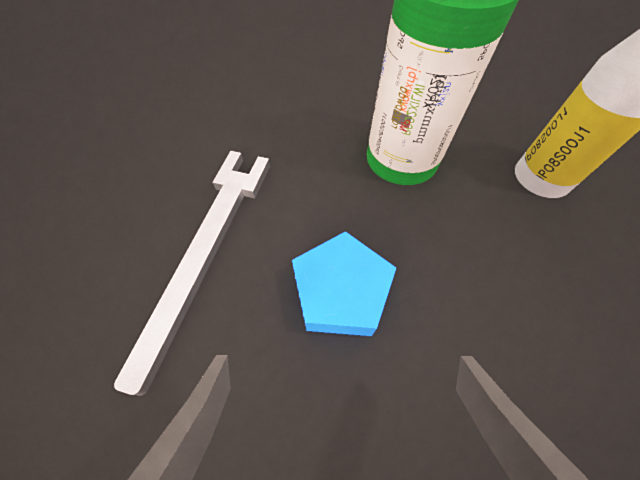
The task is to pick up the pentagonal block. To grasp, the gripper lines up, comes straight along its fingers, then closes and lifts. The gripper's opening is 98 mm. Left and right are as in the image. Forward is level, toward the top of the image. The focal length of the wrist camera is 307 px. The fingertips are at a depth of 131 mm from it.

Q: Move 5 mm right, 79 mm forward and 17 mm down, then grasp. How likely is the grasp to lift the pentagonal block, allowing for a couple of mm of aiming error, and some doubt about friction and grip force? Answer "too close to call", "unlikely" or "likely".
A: unlikely

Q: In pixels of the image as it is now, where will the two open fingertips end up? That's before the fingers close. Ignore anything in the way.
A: (264, 234) and (427, 234)

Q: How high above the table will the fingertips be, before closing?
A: 40 mm
